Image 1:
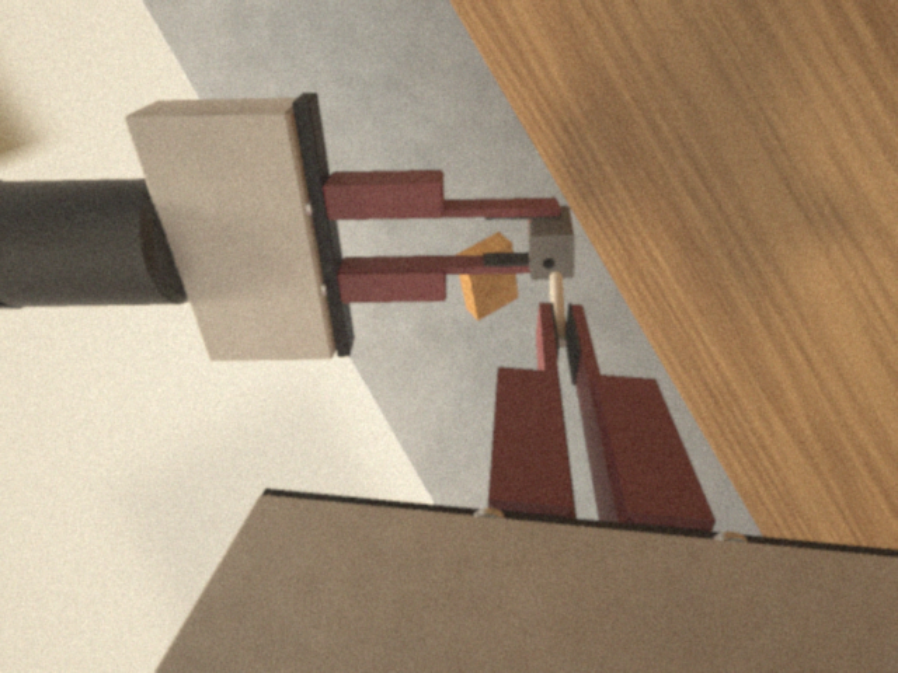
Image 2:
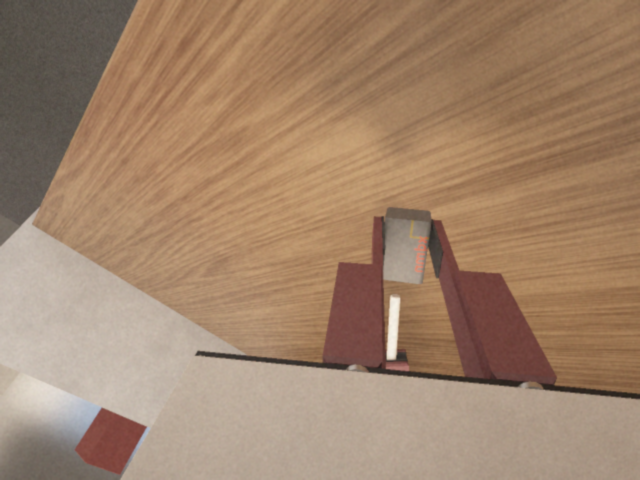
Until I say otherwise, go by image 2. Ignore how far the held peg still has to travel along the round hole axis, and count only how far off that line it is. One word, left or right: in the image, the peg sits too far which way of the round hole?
right
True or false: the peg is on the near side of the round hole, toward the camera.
False
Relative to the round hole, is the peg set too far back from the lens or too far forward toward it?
Too far back from the lens, 2.1 mm.
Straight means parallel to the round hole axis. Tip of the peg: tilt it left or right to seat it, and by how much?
Right by 3°
